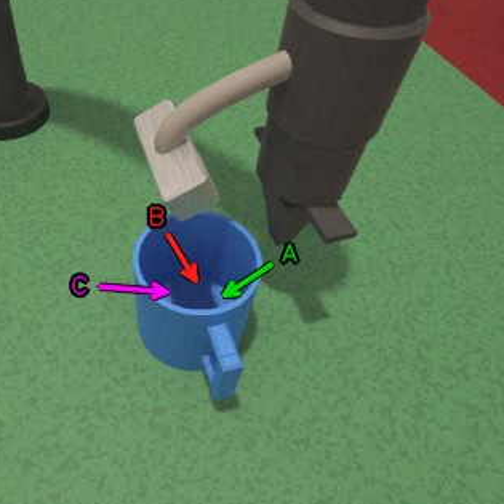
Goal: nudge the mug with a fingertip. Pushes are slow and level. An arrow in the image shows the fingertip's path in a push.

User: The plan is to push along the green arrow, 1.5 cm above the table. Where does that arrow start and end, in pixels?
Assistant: From [270, 265] to [224, 295]

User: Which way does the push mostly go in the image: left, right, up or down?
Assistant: left

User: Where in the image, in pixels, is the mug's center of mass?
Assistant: [195, 303]

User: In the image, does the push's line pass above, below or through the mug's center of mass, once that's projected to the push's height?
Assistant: Through it

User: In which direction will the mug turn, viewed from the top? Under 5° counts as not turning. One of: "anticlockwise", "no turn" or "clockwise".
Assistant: no turn
